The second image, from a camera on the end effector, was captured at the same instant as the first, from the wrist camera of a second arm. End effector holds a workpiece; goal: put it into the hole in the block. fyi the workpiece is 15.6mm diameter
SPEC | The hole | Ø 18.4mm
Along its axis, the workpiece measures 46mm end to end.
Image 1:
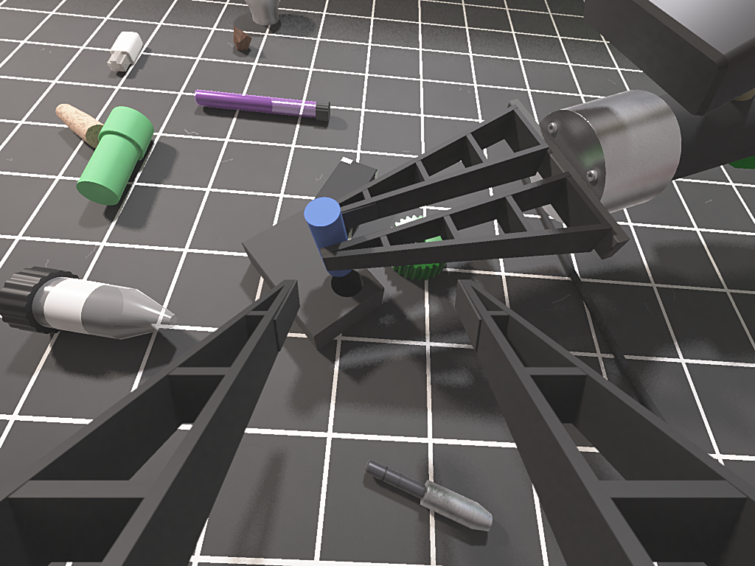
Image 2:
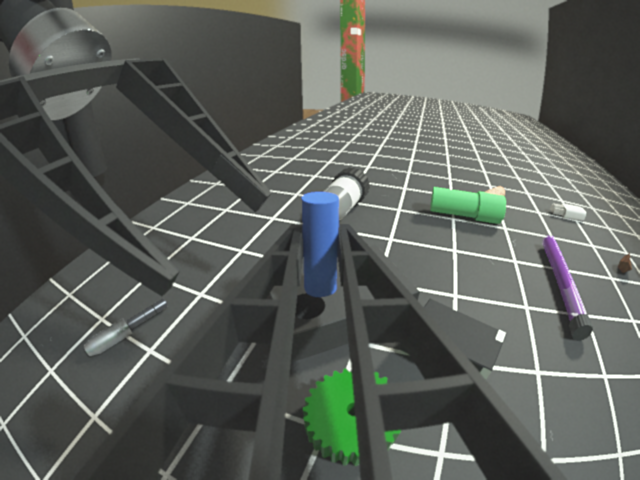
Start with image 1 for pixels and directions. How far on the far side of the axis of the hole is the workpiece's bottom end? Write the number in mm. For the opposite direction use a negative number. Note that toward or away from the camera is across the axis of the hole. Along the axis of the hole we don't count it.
6.1

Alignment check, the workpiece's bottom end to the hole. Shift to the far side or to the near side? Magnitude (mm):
6.1 mm to the near side

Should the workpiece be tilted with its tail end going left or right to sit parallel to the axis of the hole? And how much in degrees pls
7.7° right

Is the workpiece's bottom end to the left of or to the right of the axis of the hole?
left

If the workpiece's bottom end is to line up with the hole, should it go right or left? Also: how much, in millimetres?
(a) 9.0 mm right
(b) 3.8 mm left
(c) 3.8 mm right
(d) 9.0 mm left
c
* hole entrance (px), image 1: (347, 282)
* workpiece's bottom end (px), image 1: (339, 264)
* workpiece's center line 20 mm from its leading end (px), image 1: (332, 244)
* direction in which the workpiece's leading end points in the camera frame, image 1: [0.07, 0.45, 0.89]
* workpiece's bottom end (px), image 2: (320, 287)
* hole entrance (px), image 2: (307, 305)
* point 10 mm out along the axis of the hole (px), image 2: (306, 291)
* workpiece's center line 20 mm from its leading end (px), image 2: (320, 251)
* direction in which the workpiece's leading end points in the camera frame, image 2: [0.00, 0.92, 0.40]
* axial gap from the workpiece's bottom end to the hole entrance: 10.2 mm
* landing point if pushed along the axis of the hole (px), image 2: (320, 302)
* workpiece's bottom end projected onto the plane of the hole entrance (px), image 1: (340, 273)
